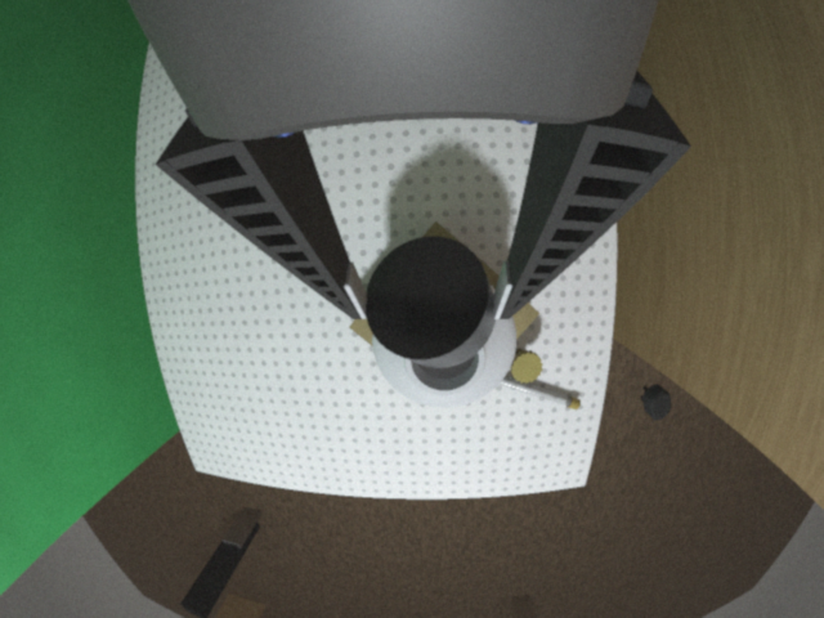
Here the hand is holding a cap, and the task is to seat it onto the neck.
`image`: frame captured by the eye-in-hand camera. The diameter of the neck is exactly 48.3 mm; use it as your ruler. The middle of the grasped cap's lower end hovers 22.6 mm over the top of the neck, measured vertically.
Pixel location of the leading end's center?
[440, 312]
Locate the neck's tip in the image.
[444, 360]
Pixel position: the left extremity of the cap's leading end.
[389, 317]
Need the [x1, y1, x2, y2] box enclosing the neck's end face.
[405, 321, 484, 395]
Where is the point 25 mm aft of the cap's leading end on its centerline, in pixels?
[424, 296]
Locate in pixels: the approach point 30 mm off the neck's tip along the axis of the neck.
[445, 382]
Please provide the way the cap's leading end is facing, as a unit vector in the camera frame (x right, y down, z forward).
[0.35, 0.28, 0.89]
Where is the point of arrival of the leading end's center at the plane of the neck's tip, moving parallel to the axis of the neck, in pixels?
[441, 302]
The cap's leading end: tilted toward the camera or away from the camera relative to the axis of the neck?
away
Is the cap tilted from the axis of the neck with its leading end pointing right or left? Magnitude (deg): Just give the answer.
right, 15 deg
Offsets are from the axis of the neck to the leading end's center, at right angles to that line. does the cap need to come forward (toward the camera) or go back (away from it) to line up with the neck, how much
back, 34 mm
